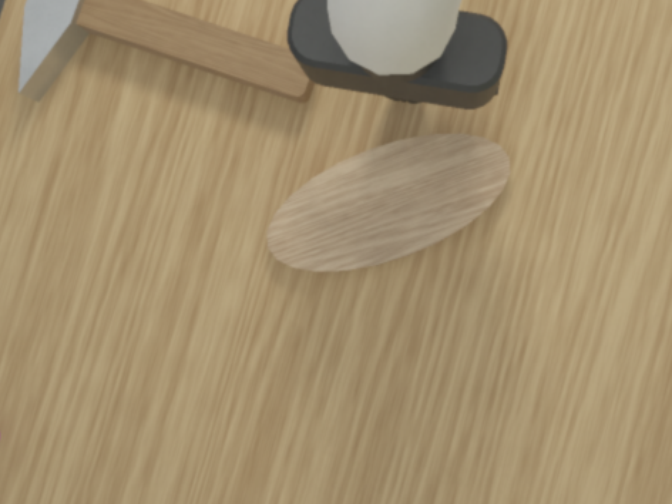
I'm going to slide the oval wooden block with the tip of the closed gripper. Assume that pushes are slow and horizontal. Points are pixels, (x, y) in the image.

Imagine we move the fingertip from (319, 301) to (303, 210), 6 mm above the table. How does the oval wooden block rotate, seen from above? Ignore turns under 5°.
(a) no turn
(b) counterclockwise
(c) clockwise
c
